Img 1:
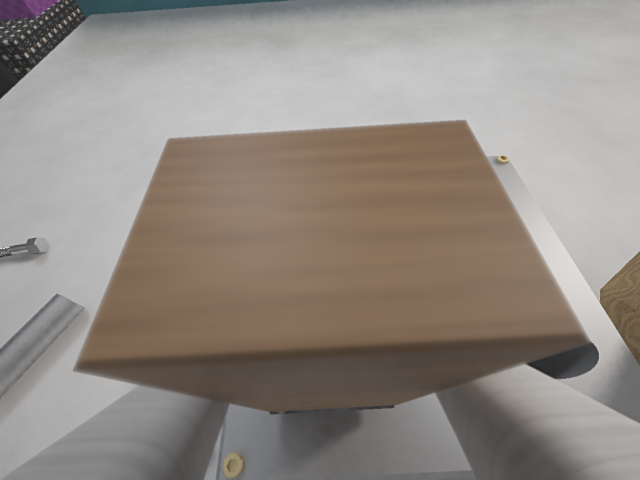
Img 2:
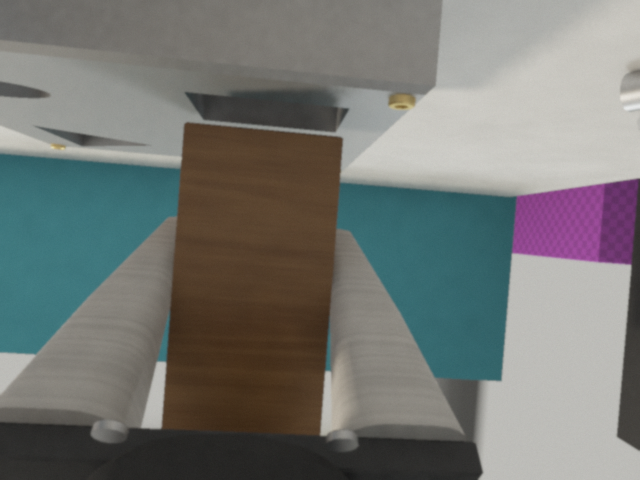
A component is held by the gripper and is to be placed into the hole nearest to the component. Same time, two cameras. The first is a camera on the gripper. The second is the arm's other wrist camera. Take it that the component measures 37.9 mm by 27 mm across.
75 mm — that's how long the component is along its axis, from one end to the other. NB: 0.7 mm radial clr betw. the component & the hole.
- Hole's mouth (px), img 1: (329, 362)
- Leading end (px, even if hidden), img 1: (329, 359)
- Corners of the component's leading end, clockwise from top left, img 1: (274, 322), (380, 316), (394, 402), (270, 409)
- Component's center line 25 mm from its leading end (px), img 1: (328, 339)
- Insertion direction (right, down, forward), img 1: [0.04, 0.56, 0.83]
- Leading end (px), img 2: (266, 139)
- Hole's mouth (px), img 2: (269, 114)
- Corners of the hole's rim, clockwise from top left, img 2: (183, 91), (350, 108), (335, 132), (203, 120)
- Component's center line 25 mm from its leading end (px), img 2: (259, 233)
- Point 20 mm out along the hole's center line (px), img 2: (263, 189)
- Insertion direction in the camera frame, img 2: [0.08, -1.00, -0.01]
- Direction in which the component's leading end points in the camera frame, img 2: [0.08, -1.00, -0.01]
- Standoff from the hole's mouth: 6.8 mm
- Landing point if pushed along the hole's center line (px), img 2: (268, 114)
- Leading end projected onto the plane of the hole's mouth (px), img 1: (329, 363)
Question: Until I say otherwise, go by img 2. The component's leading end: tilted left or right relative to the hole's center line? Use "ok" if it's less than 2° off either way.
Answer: ok
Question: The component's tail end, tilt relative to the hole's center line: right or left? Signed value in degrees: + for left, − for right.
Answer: 0.0
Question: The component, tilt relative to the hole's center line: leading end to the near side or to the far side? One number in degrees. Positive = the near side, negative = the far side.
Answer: -0.3
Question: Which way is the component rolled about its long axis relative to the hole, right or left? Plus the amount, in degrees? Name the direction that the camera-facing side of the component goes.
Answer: 0.0°
